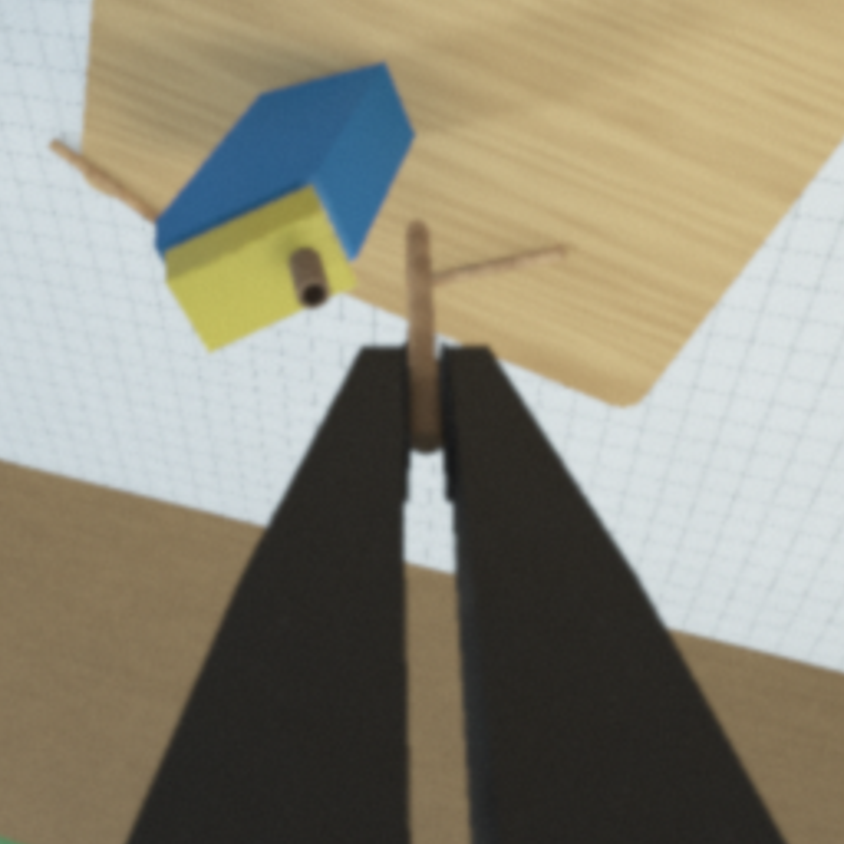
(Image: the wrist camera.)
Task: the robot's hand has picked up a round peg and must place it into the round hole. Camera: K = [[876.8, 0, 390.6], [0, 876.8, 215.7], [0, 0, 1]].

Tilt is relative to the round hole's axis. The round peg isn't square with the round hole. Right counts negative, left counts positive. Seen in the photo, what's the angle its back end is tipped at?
14°
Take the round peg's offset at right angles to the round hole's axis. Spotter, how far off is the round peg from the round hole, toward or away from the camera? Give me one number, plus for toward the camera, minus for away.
+15.4 mm
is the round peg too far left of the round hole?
no
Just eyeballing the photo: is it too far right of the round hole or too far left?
It's too far right.
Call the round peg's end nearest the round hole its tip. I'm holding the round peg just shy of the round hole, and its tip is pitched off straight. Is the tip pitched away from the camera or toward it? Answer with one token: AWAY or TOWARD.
TOWARD
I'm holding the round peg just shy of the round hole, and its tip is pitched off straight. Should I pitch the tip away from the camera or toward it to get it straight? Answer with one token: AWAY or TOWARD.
AWAY
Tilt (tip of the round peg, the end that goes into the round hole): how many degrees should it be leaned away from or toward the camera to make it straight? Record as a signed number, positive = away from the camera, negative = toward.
4°
